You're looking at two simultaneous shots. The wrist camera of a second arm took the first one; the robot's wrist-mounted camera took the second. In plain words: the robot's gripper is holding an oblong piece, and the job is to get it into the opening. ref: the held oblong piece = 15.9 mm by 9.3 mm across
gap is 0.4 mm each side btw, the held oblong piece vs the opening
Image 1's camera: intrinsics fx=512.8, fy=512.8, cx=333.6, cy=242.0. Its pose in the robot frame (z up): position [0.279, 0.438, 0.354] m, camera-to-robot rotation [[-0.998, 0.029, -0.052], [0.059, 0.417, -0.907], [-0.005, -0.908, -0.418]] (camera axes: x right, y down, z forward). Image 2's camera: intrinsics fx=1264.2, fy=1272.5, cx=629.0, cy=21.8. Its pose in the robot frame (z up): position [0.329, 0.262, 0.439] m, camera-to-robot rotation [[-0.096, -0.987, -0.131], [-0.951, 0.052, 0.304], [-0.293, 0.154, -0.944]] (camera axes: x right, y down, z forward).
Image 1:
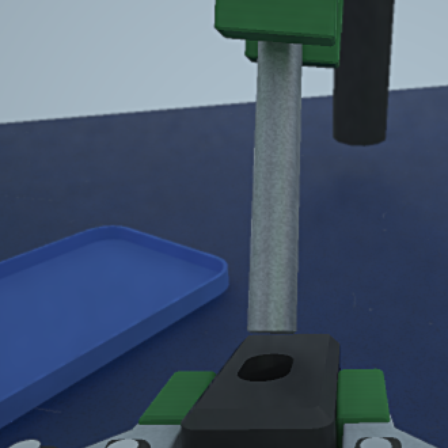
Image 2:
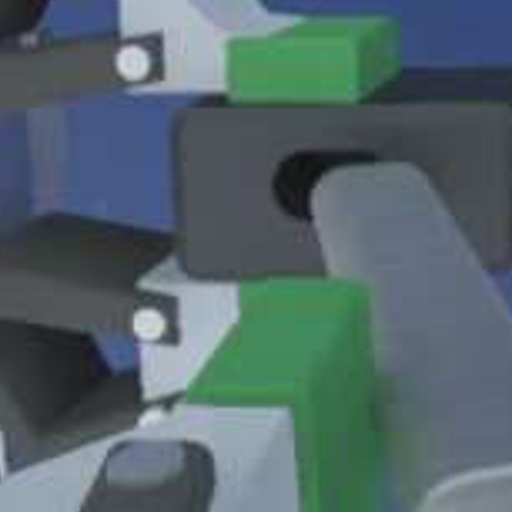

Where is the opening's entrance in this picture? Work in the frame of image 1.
(266, 366)
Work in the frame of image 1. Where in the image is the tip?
(272, 333)
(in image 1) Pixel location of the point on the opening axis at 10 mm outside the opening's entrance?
(264, 317)
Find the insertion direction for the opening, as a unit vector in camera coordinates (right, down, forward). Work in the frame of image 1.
[0.02, 1.00, 0.09]
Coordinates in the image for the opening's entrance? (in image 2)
(332, 185)
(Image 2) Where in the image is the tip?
(371, 197)
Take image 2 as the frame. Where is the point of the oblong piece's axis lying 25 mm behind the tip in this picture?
(397, 255)
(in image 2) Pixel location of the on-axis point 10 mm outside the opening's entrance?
(318, 205)
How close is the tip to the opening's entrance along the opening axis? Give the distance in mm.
5.1 mm
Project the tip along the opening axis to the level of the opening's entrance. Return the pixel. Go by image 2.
(376, 187)
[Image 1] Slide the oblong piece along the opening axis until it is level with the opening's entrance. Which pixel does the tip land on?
(273, 357)
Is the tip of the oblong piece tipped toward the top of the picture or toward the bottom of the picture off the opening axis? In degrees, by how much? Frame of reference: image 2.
1 deg up
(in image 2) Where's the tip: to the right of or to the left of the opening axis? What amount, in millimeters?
6.1 mm right
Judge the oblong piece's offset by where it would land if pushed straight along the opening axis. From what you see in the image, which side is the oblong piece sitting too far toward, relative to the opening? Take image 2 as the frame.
The right
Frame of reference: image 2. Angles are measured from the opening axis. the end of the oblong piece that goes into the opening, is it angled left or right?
left
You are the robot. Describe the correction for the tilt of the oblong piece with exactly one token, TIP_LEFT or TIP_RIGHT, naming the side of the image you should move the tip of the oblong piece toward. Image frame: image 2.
TIP_RIGHT
